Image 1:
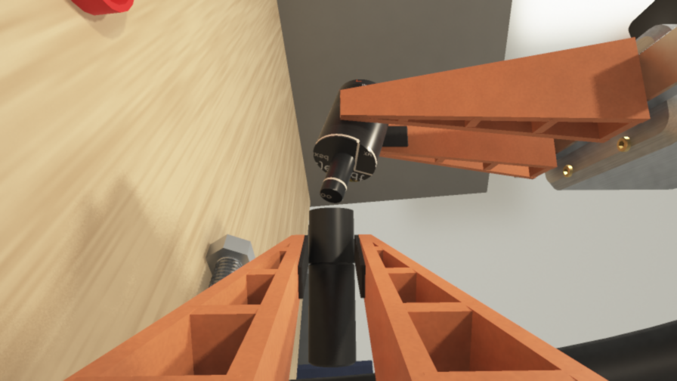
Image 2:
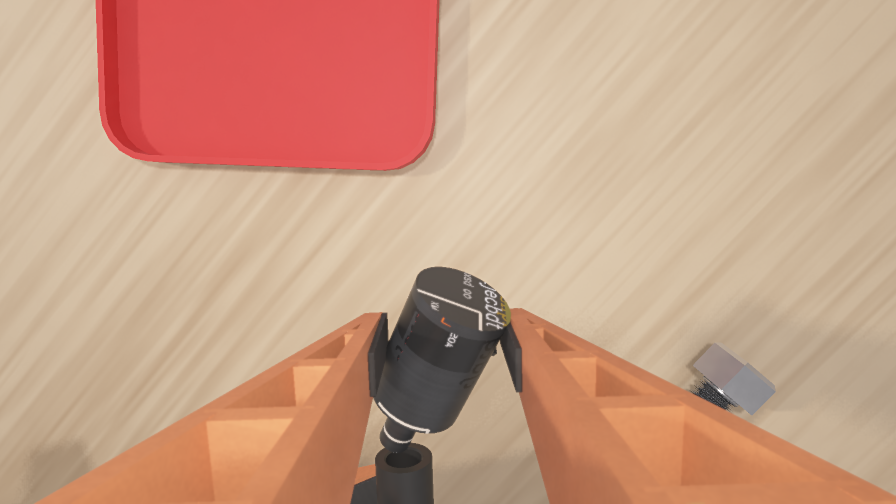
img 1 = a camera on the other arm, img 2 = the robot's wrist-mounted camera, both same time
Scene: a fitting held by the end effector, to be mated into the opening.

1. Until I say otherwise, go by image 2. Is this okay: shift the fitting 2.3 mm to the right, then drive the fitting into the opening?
No. Tilt the fitting's back end 21.2° to the left and 20.3° further from the camera, pivoting on its tip. Then make that move, and push it straight in.
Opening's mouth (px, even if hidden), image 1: (331, 211)
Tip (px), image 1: (331, 195)
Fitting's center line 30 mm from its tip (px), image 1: (353, 133)
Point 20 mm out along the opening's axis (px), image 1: (330, 153)
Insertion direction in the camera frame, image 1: [0.01, 0.98, -0.22]
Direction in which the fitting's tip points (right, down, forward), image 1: [-0.27, 0.77, -0.58]
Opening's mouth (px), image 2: (403, 457)
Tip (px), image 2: (394, 440)
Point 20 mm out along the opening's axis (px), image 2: (400, 384)
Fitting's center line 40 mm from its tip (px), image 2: (451, 321)
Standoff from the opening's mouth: 4.8 mm
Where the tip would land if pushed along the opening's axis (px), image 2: (394, 457)
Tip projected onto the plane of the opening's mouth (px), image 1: (331, 210)
